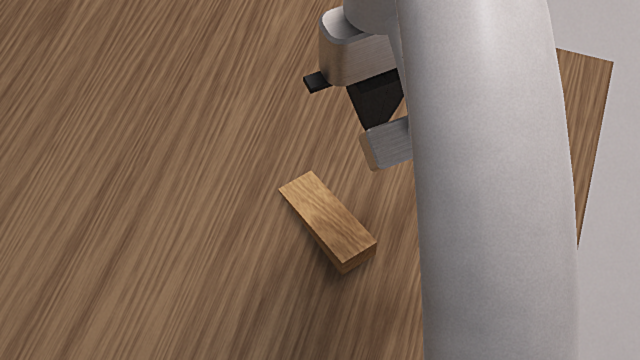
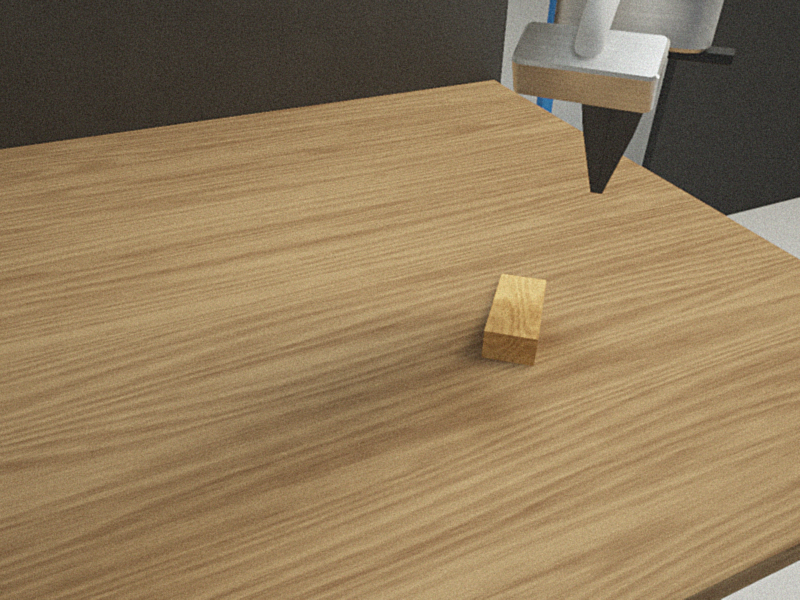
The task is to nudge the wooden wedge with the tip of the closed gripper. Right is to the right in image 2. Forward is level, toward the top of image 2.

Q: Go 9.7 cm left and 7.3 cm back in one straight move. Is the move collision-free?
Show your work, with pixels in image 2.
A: Path of the gripper's tip: (598, 189) to (460, 248)
Height above the table: 11.8 cm to 11.8 cm
Nothing is in the way.
Answer: Yes
